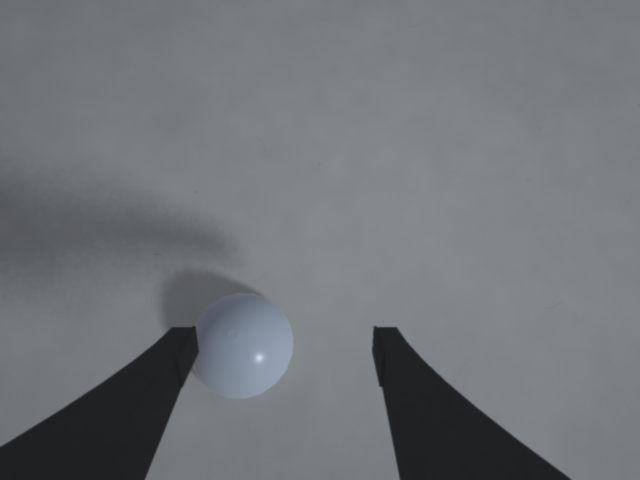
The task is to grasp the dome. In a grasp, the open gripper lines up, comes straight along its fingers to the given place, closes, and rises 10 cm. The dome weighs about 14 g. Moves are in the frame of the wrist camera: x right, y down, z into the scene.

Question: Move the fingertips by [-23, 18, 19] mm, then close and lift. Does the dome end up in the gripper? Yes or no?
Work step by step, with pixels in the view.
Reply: Open fingertips: [153, 373] and [305, 372]
Their height above the table: 22 mm
Way in: clear.
Between the pads: nothing. They close 4 mm short of it.
Answer: No

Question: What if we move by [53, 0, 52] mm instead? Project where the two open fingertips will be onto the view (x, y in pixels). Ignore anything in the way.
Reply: [349, 310] and [472, 310]

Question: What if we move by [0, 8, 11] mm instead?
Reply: [207, 355] and [368, 354]

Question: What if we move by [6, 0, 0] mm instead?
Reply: [215, 339] and [390, 339]

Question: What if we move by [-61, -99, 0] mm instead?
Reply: [10, 35] and [186, 36]

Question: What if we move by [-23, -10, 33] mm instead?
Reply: [167, 294] and [306, 294]

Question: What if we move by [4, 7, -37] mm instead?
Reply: [163, 410] and [410, 409]

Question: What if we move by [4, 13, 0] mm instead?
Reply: [208, 379] and [383, 379]
